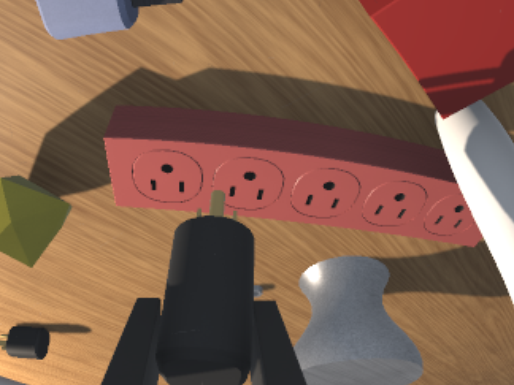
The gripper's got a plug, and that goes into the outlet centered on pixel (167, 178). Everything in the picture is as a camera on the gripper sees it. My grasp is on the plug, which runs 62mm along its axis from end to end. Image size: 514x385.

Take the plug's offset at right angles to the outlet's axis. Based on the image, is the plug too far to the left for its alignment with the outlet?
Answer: No
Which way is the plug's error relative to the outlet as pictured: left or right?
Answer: Right
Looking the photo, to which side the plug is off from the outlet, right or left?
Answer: Right
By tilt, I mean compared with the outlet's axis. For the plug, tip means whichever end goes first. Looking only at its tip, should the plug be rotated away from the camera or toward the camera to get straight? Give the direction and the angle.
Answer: Toward the camera, 1.5°
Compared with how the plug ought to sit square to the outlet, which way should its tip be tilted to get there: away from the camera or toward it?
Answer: Toward it
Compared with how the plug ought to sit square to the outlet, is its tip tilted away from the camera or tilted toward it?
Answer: Away from the camera
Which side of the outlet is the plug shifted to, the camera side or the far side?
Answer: The camera side, 22.2 mm.
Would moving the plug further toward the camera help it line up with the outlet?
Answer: No
